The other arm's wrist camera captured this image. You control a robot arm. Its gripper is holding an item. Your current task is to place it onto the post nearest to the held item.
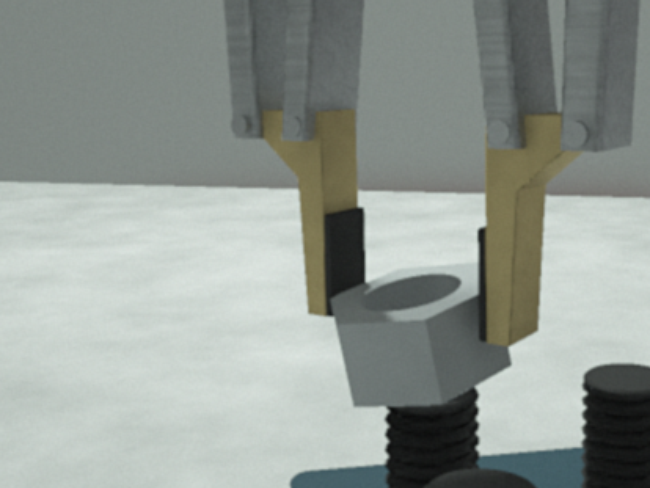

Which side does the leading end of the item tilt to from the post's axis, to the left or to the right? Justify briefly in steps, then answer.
Leading end at (426, 370)
10 mm back along its center line: (417, 324)
If it were straight, that would be at (426, 322)
The difference has a component of 9.0 px to the left
At about 4.9 px/mm, that's 9.0 / 4.9 = 1.8 mm
Its rear end leans asin(1.8 / 10) = 10° that way, so its leading end points to the right
=> Right
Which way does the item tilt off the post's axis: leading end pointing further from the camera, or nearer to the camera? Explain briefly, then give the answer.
If it were straight, the item would be seen about 72° from end-on
It's seen about 68° from end-on
Its rear end leans 72 - 68 = 4° nearer to the camera, so its leading end points further from the camera
=> Further
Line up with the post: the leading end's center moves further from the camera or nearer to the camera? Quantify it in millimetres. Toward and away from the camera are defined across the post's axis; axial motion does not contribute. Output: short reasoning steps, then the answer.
Leading end at (426, 370), post at (431, 390)
Gap along the axis ≈ 4.8 mm
Pushed straight on, it lands at (426, 392)
Its miss has a component of 2.4 px nearer to the camera
Scale that way ≈ 1.68 px/mm
Offset = 2.4 / 1.68 = 1.4 mm
=> 1.4 mm further
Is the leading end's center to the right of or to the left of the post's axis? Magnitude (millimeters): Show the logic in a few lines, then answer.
Leading end at (426, 370), post at (431, 390)
Gap along the axis ≈ 4.8 mm
Pushed straight on, it lands at (426, 392)
Its miss has a component of 5.0 px to the left
Scale that way ≈ 4.85 px/mm
Offset = 5.0 / 4.85 = 1.0 mm
=> 1.0 mm left
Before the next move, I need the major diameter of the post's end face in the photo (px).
87
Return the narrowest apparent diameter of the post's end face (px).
30
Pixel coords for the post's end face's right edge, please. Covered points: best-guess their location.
(475, 389)
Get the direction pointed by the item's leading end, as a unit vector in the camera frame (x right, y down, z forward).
[0.19, 0.97, 0.15]
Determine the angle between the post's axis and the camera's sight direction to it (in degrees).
71
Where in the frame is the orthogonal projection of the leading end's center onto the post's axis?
(431, 367)
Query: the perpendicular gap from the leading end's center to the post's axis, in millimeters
1.8
